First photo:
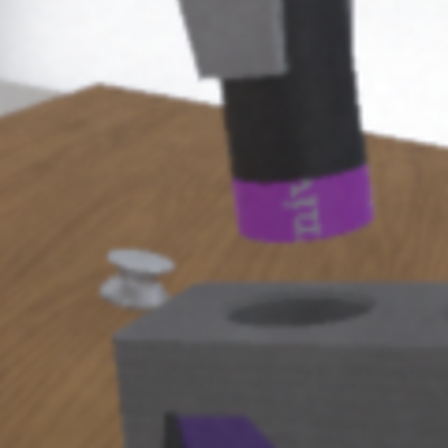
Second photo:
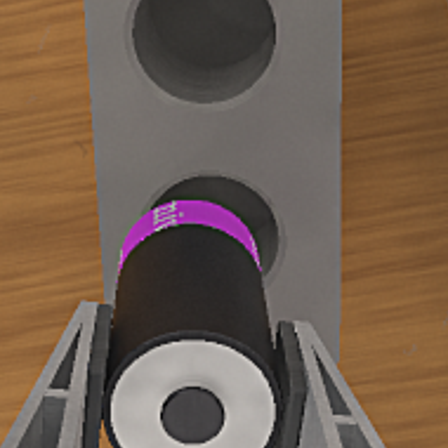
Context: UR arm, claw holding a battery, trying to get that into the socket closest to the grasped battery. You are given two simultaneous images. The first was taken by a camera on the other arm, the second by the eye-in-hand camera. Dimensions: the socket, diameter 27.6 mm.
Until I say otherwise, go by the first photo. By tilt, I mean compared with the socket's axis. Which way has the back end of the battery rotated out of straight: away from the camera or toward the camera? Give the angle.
Toward the camera, 5°

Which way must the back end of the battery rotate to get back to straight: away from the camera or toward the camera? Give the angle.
Away from the camera, 5°

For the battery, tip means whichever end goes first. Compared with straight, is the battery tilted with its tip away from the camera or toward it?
It's tilted with its tip away from the camera.

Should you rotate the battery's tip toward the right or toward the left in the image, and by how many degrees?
Toward the left, 2°

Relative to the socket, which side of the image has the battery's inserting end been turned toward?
Right

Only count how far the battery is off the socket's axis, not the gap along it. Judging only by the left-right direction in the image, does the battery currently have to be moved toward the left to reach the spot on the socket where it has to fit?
Yes

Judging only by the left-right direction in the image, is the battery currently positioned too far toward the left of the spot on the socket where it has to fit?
No

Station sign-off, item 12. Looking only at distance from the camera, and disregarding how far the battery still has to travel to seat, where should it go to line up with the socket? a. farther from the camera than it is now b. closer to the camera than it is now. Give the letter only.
b

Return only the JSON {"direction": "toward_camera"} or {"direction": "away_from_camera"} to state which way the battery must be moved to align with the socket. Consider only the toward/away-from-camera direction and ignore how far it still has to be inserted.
{"direction": "toward_camera"}
